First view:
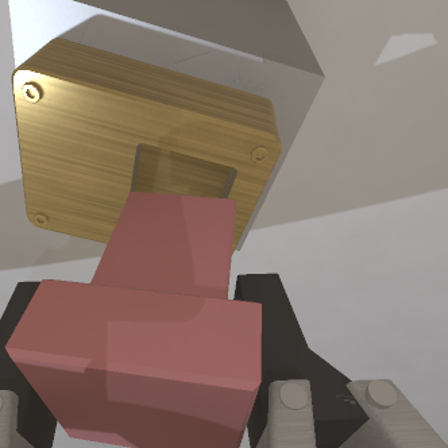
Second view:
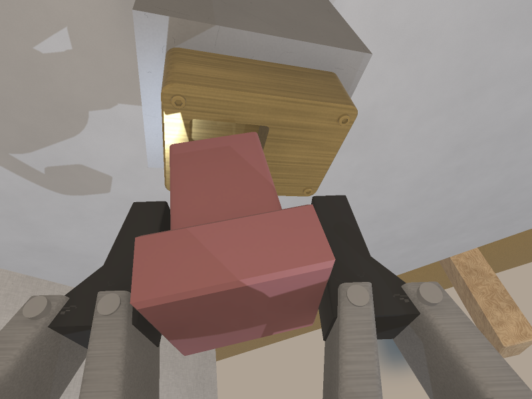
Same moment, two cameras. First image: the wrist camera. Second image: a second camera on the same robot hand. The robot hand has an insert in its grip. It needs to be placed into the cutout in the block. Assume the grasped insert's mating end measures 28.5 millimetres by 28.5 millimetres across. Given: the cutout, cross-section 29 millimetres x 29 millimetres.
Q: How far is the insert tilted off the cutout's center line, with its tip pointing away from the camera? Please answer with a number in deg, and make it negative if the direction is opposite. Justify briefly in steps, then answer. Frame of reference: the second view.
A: Tip at (220, 169)
50 mm back along its center line: (243, 307)
If it were straight, that would be at (231, 311)
The difference has a component of 1.7 px nearer to the camera
At about 1.35 px/mm, that's 1.7 / 1.35 = 1.3 mm
Its back end leans asin(1.3 / 50) = 1° that way, so its tip points further from the camera
=> 1

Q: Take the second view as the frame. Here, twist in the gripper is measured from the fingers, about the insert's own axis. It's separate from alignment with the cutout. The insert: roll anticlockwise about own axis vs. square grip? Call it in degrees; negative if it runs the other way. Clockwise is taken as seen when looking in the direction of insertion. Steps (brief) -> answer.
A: Across its tip, its midline runs from (179, 176) to (259, 163)
Square in the fingers, that would run from (179, 176) to (259, 163)
So it's rolled about 0°
=> 0

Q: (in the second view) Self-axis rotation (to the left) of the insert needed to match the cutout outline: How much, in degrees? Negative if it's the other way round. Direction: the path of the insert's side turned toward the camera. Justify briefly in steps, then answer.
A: Across its tip, its midline runs from (179, 176) to (259, 163)
Matched to the cutout, that would run from (178, 169) to (258, 170)
So it's rolled about 14° to the left
=> -14

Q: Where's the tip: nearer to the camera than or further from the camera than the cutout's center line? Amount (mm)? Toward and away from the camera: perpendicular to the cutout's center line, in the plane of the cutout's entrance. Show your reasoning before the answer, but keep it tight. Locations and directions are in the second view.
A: The second view: tip at (220, 169), cutout at (226, 152)
The first view: tip at (182, 236), cutout at (177, 198)
Let g be the gap along the axis, d the offset away from the second view's camera, and s the offset to the right in the second view
s ≈ -2.9 mm
In the second view it looks 5.7 mm out along the axis: 0.67 g + 0.74 d + 0.01 s = 5.7
In the first view it looks 10.4 mm out along the axis: 0.57 g - 0.81 d + 0.09 s = 10.4
Solving: g = 13.0 mm, d = -4.0 mm
=> nearer, 4.0 mm

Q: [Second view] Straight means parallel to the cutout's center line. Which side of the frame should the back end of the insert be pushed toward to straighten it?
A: Left

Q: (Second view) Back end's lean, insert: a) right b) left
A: a
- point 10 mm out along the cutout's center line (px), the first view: (173, 218)
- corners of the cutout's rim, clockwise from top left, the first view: (137, 141), (239, 169), (209, 243), (125, 223)
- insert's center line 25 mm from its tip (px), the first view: (166, 305)
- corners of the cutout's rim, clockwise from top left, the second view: (189, 118), (270, 126), (254, 179), (187, 176)
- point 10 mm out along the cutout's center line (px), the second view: (228, 171)
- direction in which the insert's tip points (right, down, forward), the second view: [-0.22, -0.75, 0.63]
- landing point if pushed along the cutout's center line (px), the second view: (218, 145)
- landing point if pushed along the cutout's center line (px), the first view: (186, 209)
